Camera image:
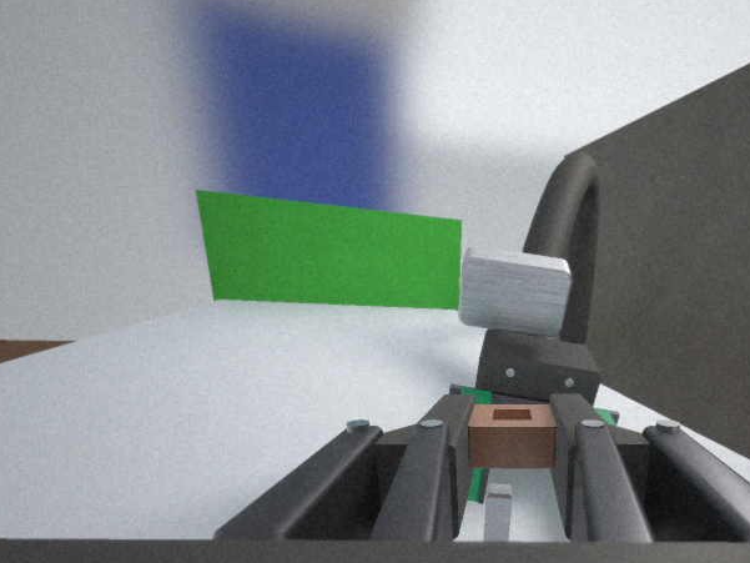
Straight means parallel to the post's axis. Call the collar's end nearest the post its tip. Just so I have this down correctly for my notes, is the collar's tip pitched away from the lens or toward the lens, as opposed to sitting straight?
Toward
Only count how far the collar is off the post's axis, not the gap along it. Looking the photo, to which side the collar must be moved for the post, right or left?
Left
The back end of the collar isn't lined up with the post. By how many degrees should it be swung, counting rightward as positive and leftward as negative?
+4°
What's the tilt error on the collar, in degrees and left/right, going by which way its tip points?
4° right
